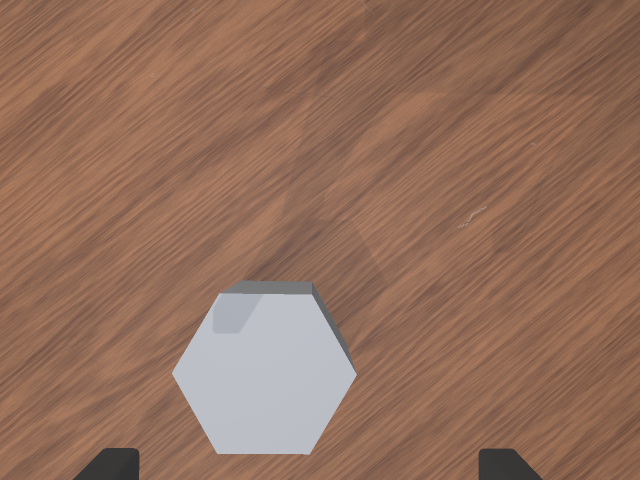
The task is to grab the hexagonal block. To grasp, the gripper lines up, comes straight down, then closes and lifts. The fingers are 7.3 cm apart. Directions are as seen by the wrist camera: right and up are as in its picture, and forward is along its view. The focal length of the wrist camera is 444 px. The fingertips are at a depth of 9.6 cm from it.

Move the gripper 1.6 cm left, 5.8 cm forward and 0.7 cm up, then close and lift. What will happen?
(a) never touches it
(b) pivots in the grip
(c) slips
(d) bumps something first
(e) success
e

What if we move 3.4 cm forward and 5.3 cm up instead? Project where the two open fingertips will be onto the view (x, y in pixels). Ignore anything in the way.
(187, 223) and (436, 226)

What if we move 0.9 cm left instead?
(97, 466) and (435, 466)

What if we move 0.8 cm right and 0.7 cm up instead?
(177, 435) and (515, 435)

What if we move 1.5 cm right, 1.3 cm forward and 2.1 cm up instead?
(225, 354) and (520, 355)

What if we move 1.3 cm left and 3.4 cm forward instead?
(143, 406) and (391, 406)

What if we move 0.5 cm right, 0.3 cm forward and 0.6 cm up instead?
(169, 431) and (497, 431)

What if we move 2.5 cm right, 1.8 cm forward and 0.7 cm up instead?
(267, 402) and (550, 403)
